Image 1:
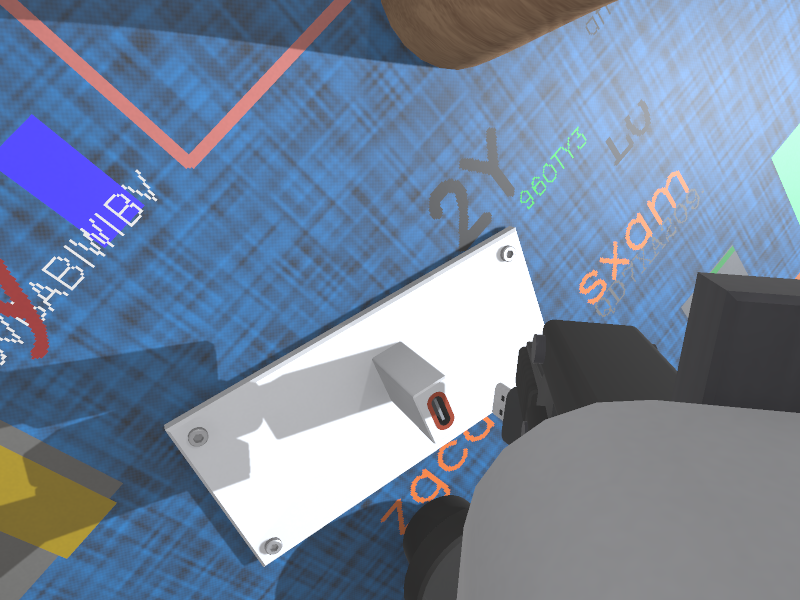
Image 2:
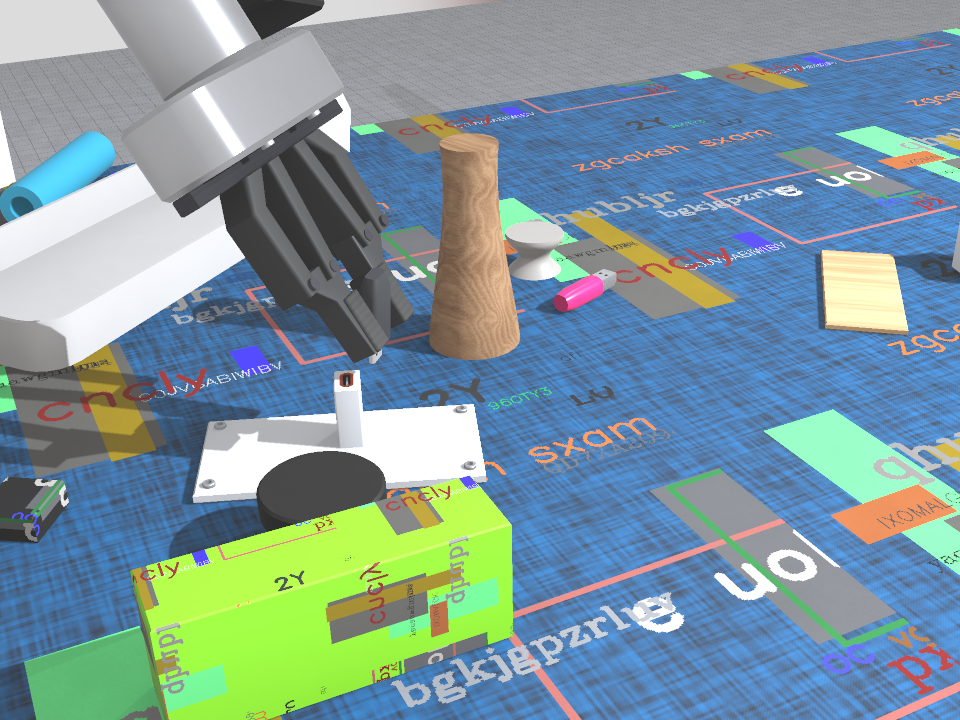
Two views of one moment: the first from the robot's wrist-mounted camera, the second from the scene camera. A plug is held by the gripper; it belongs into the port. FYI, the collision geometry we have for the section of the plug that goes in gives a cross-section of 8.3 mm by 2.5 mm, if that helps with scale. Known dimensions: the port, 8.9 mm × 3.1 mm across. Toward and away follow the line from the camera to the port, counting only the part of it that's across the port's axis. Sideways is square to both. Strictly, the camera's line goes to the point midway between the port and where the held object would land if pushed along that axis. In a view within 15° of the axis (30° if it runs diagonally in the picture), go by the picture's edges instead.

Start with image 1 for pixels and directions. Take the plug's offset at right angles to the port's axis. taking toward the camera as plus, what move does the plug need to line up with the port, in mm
+4.2 mm
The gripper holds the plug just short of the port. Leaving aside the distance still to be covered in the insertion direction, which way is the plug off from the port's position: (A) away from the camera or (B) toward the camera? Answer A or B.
A
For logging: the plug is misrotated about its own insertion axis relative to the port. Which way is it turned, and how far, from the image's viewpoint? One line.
clockwise 25 degrees
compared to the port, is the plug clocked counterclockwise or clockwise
clockwise
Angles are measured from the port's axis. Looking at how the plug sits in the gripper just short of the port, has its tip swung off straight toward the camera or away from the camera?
Its tip has swung 6° toward the camera.
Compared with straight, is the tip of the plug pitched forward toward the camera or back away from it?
The tip is pitched forward toward the camera.
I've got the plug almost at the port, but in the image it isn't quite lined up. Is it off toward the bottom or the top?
top
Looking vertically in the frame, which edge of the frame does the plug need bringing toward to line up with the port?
The bottom edge
